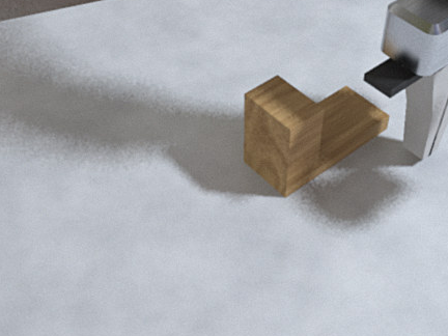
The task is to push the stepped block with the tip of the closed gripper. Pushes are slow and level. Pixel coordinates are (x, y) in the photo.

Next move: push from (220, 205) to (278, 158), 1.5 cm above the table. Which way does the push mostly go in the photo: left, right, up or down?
right

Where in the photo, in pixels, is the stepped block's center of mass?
(300, 134)

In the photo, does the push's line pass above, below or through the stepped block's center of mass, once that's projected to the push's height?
Through it

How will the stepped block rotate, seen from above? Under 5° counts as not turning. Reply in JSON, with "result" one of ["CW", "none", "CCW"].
{"result": "none"}
